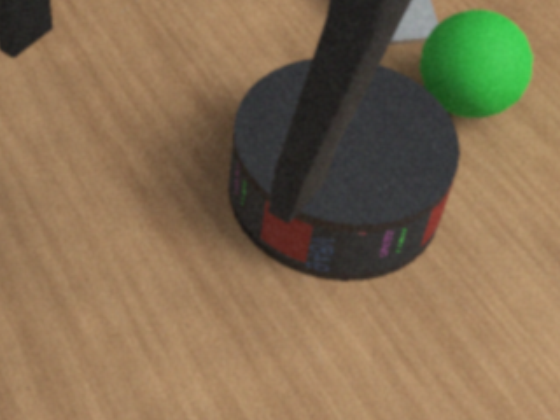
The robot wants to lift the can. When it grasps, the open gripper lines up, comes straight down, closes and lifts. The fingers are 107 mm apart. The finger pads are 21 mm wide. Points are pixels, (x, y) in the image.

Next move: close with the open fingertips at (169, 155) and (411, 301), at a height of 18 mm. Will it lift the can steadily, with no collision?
No.
